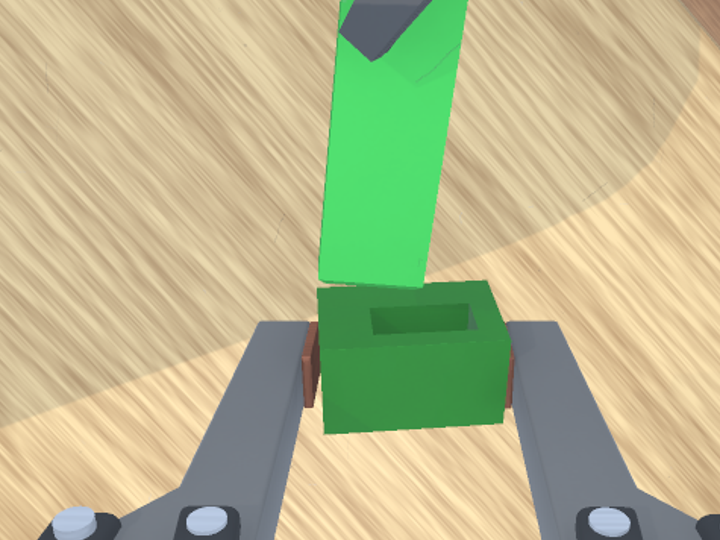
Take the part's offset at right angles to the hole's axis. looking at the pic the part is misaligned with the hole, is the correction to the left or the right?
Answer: to the right
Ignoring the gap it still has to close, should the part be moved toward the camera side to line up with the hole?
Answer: No
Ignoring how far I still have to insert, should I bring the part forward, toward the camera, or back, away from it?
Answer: I should bring it back.
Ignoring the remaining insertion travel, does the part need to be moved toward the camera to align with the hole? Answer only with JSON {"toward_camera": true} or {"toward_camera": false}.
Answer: {"toward_camera": false}
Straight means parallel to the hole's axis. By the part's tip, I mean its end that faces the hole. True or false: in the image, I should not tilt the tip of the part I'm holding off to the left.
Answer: True
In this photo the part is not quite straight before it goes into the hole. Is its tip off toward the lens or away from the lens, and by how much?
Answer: Toward the lens, 1.9°
